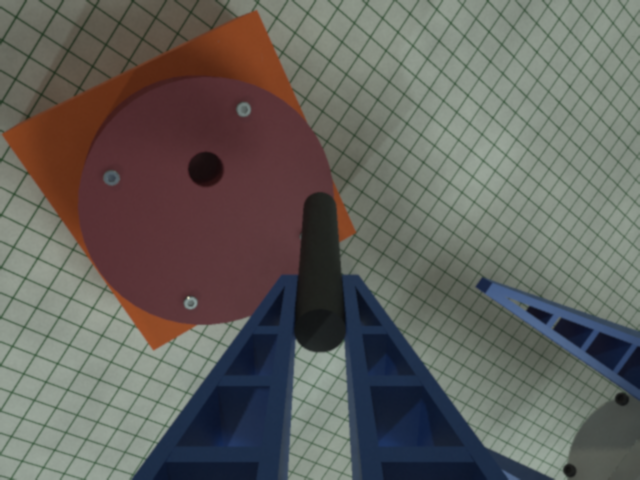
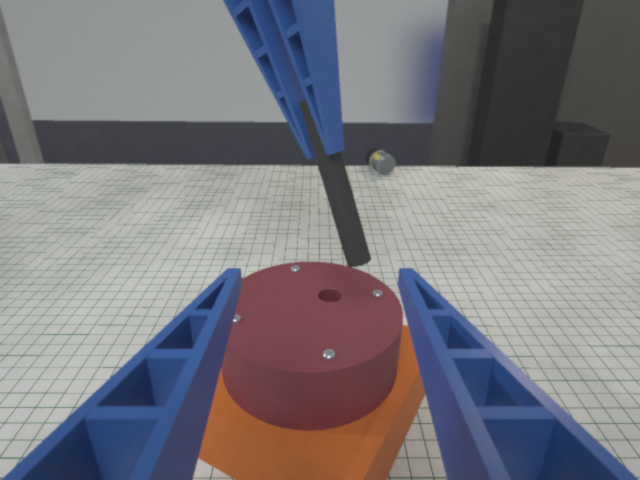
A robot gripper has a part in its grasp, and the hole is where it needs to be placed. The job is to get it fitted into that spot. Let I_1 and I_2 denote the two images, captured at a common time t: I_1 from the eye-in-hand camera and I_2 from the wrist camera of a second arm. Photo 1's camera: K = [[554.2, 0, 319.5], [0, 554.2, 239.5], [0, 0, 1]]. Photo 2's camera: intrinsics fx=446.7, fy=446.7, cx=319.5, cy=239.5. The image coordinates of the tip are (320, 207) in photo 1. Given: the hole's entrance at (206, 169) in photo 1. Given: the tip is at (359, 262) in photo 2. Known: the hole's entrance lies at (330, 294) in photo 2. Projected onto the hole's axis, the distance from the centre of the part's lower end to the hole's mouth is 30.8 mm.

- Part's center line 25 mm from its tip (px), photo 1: (320, 247)
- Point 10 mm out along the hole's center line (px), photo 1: (211, 175)
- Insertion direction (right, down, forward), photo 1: [-0.34, -0.29, 0.90]
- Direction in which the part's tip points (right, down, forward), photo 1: [0.00, -0.42, 0.91]
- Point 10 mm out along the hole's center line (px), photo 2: (330, 275)
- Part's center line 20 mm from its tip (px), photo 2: (344, 210)
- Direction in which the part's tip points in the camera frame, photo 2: [0.29, 0.93, 0.24]
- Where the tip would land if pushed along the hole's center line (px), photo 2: (355, 329)
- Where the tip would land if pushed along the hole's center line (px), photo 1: (287, 185)
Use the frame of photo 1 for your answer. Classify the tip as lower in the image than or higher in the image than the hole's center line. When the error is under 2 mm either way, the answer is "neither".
Lower
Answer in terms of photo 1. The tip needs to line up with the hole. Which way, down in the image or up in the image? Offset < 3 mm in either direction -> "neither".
Up
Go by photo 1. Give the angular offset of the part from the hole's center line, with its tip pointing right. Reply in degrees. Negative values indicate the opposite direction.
20
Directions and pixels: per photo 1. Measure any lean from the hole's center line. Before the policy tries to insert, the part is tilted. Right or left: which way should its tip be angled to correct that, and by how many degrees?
Left, 20 degrees
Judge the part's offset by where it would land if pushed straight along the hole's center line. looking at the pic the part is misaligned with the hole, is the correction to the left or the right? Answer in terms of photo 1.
to the left
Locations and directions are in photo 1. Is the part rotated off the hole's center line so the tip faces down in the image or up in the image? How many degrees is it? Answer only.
7° up
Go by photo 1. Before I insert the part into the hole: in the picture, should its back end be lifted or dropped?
Lifted
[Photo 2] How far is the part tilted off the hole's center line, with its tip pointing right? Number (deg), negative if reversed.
18
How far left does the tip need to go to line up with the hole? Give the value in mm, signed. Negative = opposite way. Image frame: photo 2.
11.2
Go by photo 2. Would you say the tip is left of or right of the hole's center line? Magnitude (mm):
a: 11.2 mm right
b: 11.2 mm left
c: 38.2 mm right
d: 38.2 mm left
a
